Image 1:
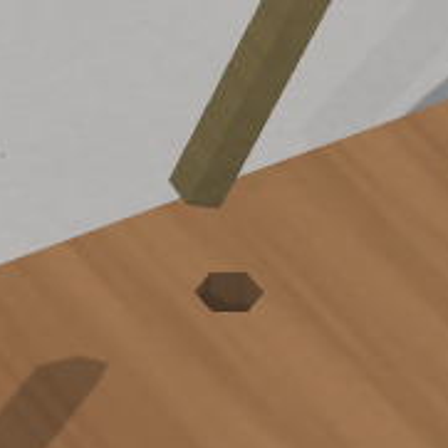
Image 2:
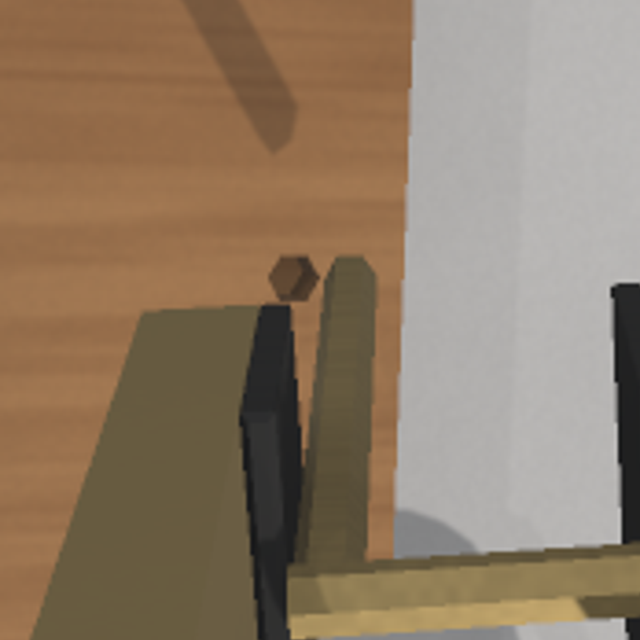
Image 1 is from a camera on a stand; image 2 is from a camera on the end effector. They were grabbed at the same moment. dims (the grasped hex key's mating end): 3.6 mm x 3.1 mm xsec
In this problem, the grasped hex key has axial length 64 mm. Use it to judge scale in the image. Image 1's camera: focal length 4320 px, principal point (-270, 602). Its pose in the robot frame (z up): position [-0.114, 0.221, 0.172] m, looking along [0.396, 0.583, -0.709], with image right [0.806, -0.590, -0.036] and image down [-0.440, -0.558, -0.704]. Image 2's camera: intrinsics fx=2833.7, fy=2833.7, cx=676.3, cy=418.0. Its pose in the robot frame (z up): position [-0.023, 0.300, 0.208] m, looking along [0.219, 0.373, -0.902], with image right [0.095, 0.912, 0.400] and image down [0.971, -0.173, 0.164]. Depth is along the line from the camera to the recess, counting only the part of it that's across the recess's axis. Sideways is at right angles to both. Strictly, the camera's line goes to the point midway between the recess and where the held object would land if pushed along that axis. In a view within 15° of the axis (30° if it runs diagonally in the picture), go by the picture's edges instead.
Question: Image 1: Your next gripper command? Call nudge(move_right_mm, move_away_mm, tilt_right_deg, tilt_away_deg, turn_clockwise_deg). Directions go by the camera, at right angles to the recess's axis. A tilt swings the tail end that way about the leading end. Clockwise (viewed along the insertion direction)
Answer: nudge(2.0, -1.4, -16, 11, 7)
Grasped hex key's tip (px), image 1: (198, 186)
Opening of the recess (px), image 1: (228, 292)
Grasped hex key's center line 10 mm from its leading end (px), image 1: (259, 70)
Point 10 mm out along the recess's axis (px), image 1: (237, 149)
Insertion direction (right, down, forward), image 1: [0.04, 0.70, 0.71]
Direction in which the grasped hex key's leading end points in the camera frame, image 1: [-0.23, 0.52, 0.82]
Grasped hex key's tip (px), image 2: (351, 277)
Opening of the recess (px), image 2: (293, 278)
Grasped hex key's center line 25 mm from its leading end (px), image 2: (343, 379)
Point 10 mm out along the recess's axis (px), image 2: (335, 296)
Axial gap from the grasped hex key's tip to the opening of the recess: 6 mm
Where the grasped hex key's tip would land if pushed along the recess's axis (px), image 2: (325, 266)
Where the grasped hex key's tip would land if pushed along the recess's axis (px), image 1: (194, 273)
